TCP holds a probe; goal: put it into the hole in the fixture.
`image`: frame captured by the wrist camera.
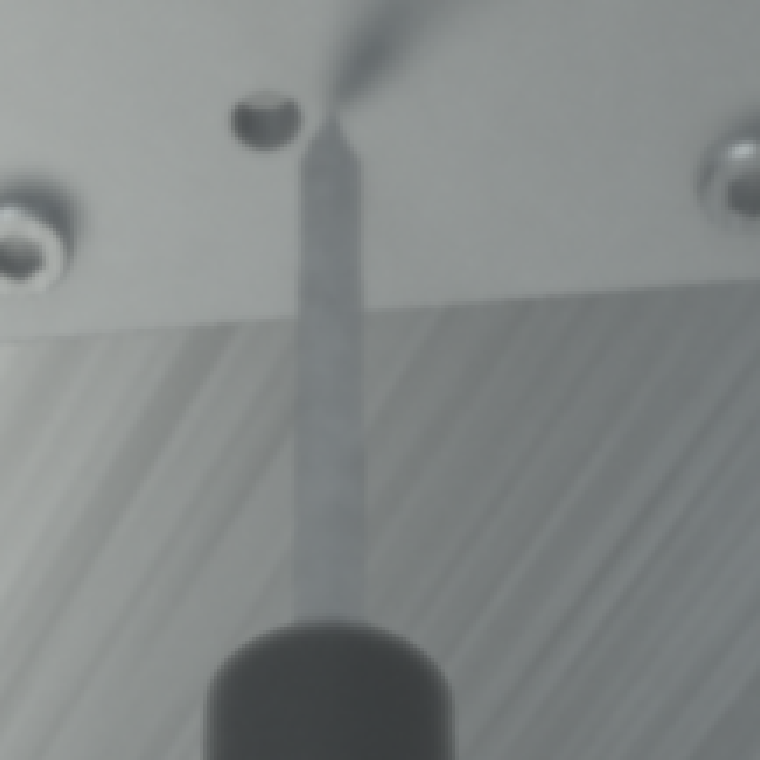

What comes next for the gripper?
Swing the probe's tail end 3° to the right, pivoting on its tip. Move the probe 2.5 mm to the left. Then guide it straight in.
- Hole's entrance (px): (266, 120)
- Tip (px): (330, 115)
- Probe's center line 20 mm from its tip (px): (329, 438)
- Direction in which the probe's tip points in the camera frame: [0.02, -0.63, 0.78]
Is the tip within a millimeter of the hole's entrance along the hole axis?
Yes
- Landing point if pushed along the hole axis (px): (330, 113)
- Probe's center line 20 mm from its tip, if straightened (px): (355, 426)
